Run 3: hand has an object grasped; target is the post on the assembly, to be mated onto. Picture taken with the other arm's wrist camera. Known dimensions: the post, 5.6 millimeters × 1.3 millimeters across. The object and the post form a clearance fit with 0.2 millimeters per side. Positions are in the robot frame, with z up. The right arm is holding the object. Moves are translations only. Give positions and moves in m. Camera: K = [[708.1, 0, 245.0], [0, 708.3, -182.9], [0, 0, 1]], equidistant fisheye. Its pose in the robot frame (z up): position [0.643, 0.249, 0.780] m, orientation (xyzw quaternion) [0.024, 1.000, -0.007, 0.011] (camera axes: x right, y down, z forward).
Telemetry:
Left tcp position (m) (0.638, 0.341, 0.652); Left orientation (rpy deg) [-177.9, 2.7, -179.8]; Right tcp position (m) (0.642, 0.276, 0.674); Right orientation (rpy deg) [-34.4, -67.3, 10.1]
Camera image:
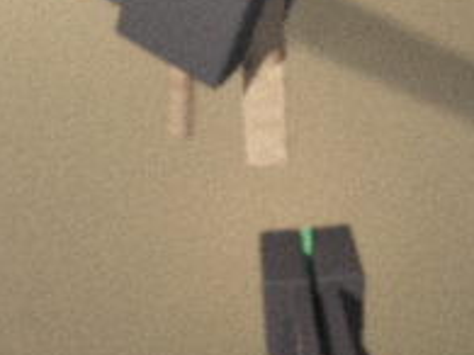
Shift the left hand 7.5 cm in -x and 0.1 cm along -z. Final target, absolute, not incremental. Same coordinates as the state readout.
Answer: (0.563, 0.341, 0.651)

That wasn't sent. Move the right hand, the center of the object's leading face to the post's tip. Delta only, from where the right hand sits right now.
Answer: (-0.007, 0.026, -0.013)
